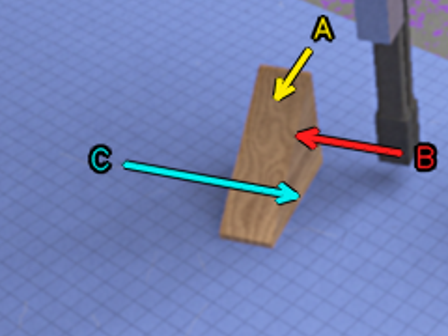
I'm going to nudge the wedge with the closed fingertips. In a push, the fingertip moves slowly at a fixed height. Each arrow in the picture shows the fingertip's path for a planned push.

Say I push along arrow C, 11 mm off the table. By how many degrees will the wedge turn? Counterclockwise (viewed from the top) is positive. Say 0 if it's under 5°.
57
